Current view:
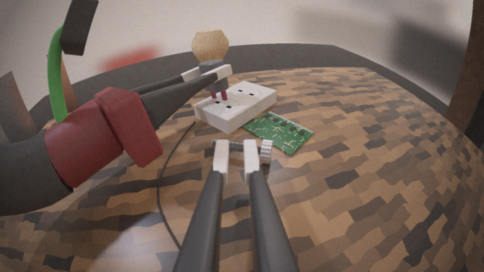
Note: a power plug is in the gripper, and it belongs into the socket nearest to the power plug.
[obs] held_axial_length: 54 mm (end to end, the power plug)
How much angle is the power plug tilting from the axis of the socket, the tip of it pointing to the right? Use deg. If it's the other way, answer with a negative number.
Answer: 8
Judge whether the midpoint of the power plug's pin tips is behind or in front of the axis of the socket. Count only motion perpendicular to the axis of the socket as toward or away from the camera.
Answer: behind
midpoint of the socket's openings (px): [223, 104]
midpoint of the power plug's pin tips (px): [219, 99]
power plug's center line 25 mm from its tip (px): [215, 82]
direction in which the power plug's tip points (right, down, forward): [0.19, 0.81, 0.56]
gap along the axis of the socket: 4.3 mm
